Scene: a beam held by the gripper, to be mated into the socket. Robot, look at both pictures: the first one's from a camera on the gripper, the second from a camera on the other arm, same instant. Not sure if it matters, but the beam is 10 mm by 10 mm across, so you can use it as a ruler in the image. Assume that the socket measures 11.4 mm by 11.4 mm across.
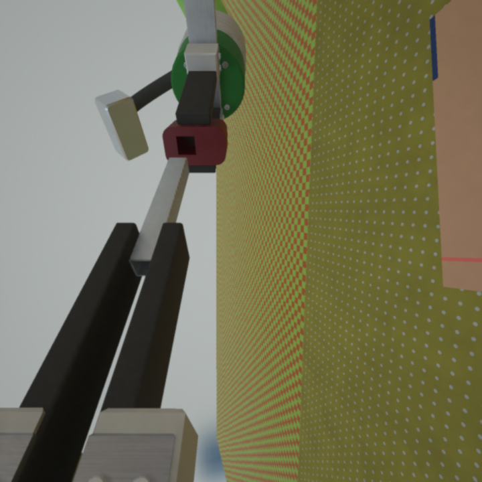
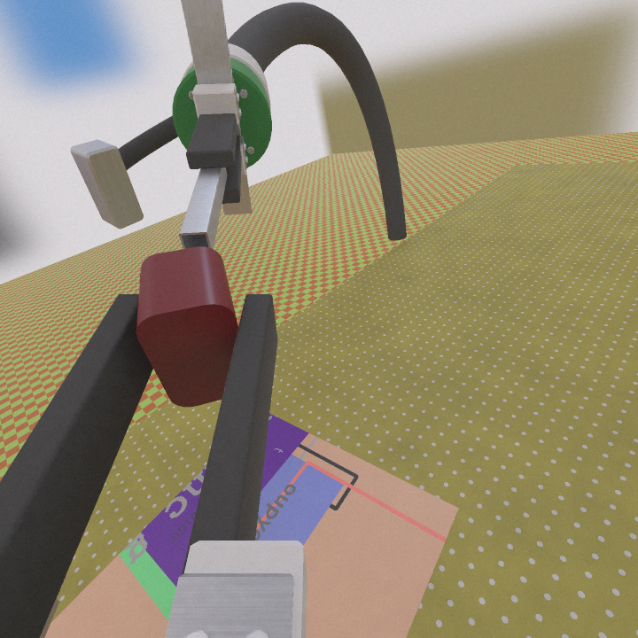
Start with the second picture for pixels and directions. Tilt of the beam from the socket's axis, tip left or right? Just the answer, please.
Left

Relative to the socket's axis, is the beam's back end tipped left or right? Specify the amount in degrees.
Right, 11°

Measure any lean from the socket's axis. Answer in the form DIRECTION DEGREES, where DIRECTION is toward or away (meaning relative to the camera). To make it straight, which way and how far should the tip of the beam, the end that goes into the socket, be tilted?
toward 2

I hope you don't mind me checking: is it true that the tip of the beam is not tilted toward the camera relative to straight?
Yes

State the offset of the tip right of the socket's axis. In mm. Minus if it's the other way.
4

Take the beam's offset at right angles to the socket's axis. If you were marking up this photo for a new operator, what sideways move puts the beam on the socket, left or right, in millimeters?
Left, 4 mm

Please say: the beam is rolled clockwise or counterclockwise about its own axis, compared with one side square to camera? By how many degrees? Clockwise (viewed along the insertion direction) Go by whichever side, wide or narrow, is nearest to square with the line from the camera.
Clockwise, 25°
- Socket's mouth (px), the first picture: (186, 145)
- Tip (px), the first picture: (179, 165)
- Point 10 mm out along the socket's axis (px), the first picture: (183, 150)
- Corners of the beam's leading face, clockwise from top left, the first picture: (168, 157), (186, 157), (189, 173), (172, 173)
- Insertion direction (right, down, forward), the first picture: [0.01, -0.57, 0.82]
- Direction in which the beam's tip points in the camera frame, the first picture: [0.01, -0.72, 0.69]
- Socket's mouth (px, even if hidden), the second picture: (187, 288)
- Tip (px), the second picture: (196, 244)
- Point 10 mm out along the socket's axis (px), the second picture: (186, 270)
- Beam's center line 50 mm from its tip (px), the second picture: (211, 186)
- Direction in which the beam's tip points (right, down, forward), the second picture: [0.11, 0.70, -0.71]
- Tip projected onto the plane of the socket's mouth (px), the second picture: (201, 286)
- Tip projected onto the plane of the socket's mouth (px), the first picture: (187, 152)

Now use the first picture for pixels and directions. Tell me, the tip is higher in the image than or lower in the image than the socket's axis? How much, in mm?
Lower, 4 mm
